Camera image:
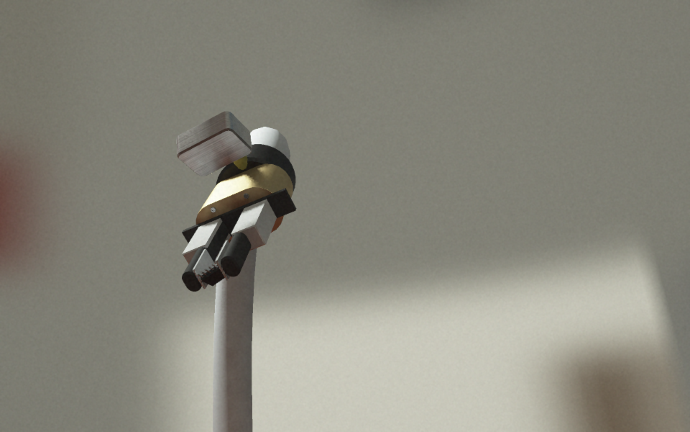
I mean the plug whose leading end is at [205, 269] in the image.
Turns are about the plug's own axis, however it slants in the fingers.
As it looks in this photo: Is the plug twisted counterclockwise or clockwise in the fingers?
counterclockwise
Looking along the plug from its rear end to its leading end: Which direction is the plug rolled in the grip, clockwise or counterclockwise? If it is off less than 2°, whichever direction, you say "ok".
clockwise
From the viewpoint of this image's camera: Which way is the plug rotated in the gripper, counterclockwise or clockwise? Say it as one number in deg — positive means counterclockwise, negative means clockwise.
14.1
